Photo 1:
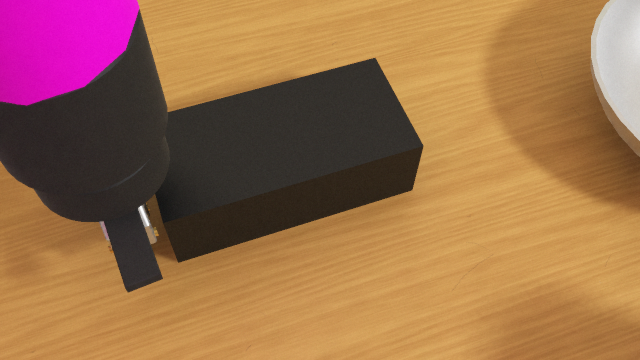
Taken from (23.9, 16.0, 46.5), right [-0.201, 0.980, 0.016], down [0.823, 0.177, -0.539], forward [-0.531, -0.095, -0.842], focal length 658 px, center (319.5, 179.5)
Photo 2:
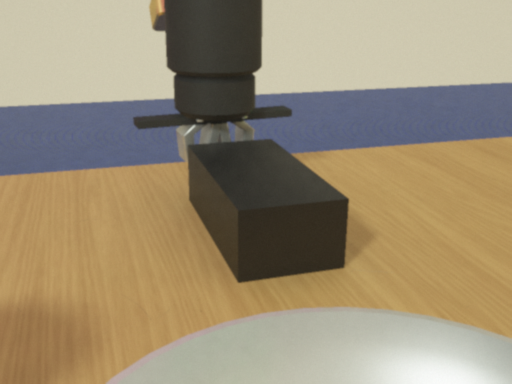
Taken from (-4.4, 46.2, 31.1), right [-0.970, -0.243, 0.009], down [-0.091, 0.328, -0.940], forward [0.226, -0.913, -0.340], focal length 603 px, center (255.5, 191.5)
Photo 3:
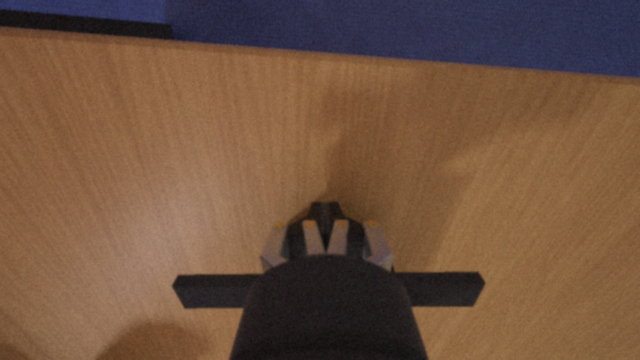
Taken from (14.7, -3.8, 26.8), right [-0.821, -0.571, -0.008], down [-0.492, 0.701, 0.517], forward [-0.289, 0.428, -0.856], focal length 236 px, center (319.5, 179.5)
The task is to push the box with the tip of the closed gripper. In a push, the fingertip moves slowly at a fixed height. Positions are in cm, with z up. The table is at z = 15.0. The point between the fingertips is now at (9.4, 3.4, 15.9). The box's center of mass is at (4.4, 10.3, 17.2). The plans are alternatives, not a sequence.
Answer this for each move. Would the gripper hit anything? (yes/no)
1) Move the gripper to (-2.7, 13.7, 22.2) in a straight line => yes
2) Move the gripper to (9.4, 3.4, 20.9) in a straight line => no
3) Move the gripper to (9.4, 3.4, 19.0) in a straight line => no
